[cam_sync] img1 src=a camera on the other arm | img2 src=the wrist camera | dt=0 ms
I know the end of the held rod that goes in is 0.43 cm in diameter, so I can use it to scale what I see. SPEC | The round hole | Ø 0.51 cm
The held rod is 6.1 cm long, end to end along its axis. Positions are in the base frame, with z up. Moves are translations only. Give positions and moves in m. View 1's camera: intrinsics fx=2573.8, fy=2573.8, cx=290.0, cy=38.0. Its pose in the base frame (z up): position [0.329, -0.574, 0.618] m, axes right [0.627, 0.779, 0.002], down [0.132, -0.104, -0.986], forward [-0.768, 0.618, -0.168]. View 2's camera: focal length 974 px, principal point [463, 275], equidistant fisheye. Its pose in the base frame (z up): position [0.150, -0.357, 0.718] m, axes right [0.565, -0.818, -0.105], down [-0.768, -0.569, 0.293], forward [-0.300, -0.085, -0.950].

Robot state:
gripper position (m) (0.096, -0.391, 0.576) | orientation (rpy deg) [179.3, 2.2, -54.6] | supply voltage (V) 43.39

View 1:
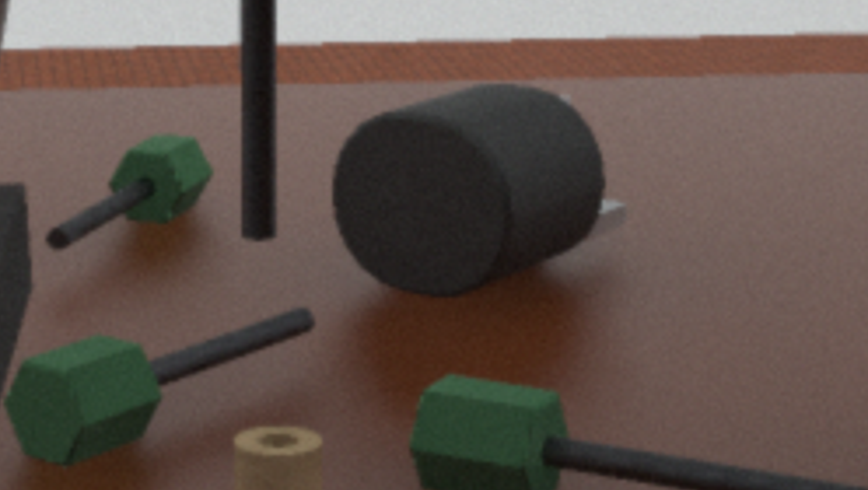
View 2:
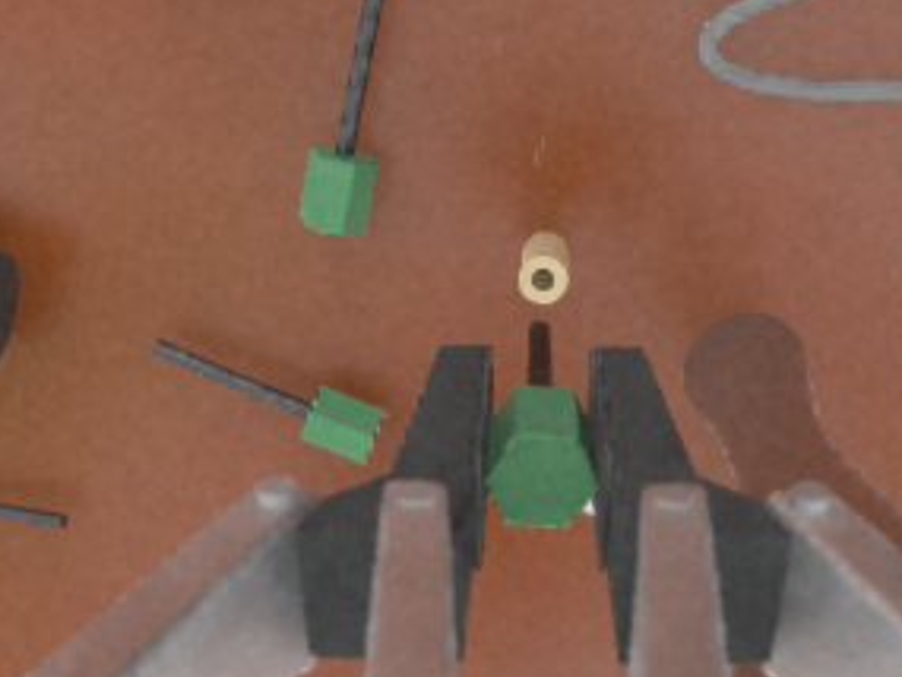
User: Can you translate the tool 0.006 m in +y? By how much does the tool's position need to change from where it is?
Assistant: (0.000, 0.006, 0.000)
